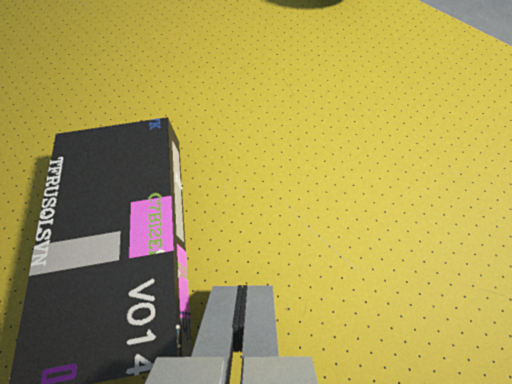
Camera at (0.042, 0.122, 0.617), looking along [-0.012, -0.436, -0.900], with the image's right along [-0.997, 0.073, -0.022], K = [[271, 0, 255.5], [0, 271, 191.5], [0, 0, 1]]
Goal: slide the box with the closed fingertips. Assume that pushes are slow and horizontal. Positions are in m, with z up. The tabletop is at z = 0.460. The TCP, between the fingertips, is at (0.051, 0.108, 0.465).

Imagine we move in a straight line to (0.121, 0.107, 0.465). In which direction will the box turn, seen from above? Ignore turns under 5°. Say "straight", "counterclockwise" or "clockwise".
clockwise
